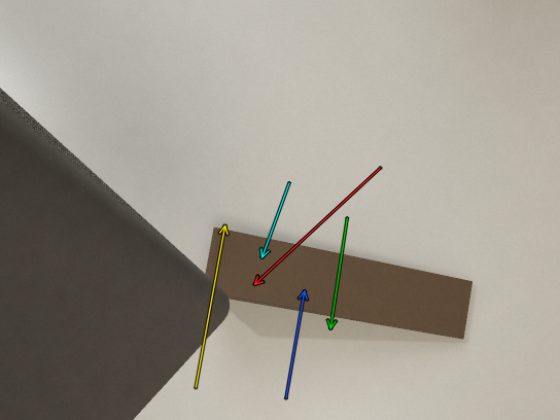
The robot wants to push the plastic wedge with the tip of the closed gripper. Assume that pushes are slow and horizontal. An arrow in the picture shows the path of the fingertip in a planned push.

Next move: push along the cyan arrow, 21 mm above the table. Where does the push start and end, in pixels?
From [289, 182] to [262, 257]

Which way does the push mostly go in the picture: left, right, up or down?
down

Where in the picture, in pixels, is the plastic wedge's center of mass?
[307, 280]

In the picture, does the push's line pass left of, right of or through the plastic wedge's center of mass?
Left of it

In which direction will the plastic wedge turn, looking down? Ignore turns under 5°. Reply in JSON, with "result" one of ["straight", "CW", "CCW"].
{"result": "CCW"}
